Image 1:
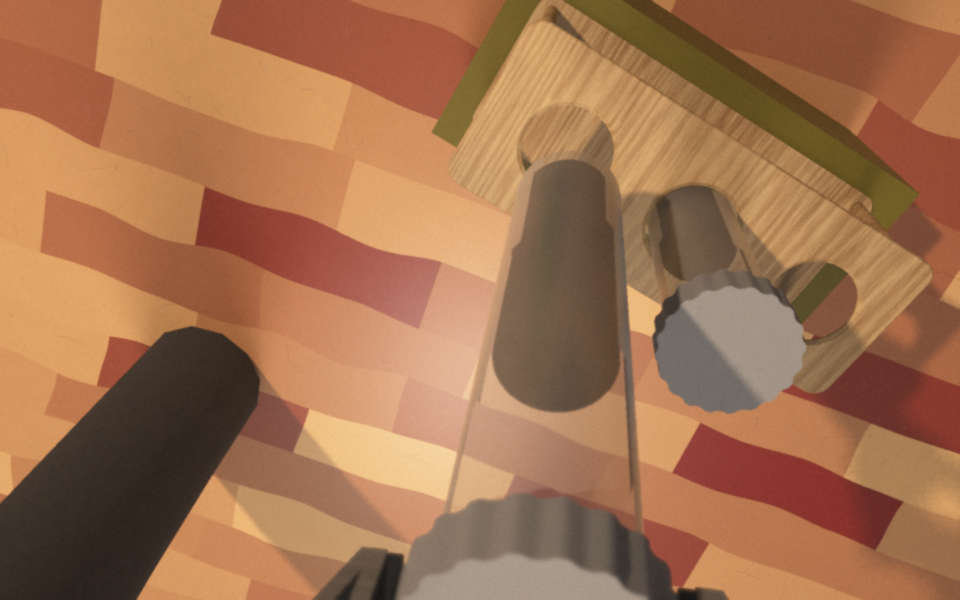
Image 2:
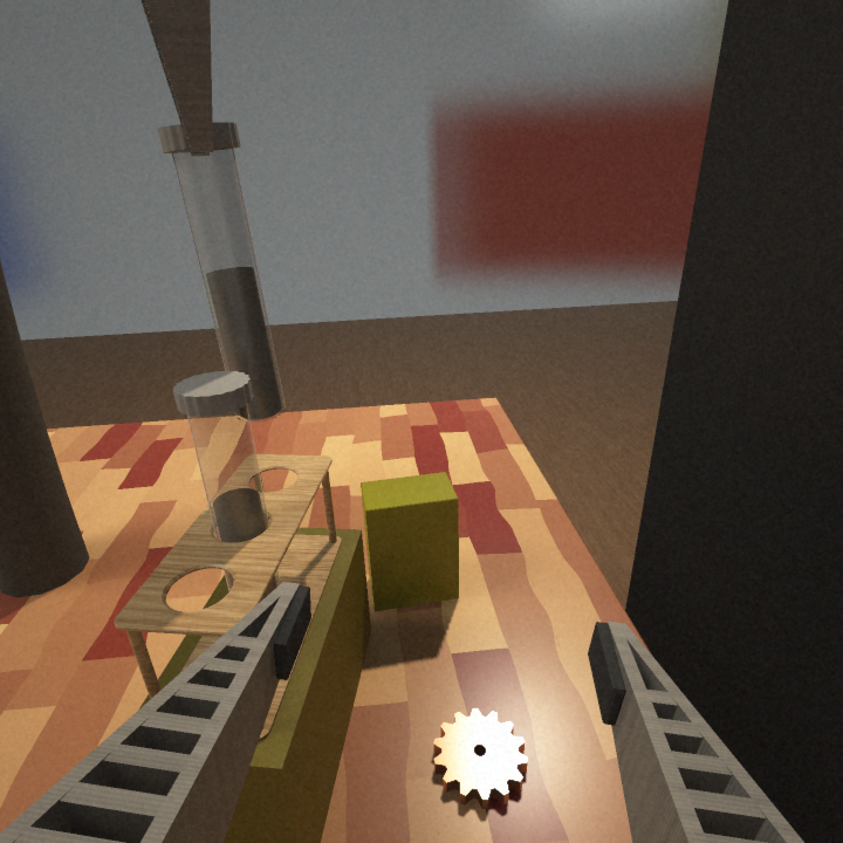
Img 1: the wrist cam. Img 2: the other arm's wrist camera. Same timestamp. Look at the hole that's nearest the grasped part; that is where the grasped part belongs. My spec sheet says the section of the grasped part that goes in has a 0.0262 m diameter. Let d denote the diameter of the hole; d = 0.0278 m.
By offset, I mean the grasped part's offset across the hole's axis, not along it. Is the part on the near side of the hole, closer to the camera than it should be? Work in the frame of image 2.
Yes
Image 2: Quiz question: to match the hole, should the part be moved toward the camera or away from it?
Away from it
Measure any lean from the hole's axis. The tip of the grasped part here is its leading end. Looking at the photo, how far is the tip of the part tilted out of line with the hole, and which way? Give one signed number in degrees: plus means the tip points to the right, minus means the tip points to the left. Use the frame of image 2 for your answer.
3°
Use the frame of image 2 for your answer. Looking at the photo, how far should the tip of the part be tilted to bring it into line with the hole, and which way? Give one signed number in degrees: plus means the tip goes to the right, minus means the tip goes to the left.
-3°
